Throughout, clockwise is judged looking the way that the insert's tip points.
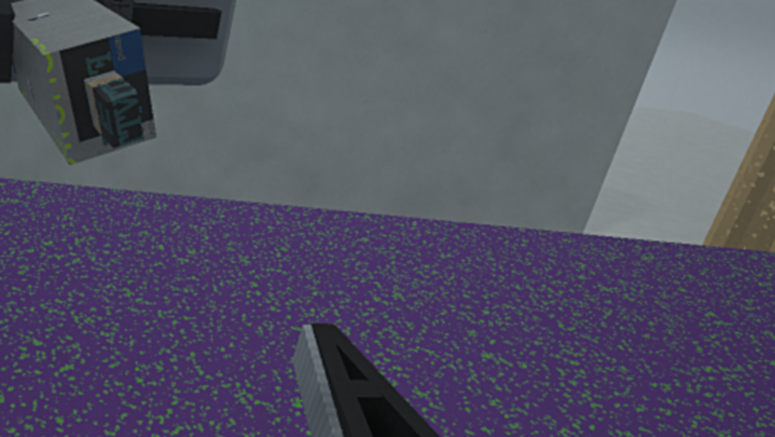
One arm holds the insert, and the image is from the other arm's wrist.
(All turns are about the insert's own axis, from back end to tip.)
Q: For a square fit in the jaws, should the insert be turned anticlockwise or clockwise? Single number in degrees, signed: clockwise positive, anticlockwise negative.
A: -18
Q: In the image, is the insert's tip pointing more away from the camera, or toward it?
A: Toward
